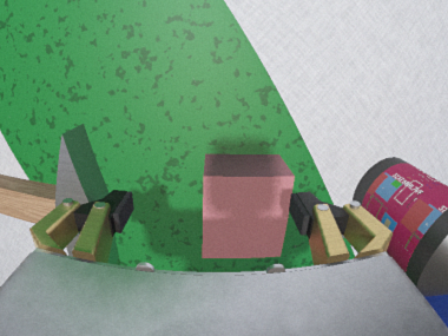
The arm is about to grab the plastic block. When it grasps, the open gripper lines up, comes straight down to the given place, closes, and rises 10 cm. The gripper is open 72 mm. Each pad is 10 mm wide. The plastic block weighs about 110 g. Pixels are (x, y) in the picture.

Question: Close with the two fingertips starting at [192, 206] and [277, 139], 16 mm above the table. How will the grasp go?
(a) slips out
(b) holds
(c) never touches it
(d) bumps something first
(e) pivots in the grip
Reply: a
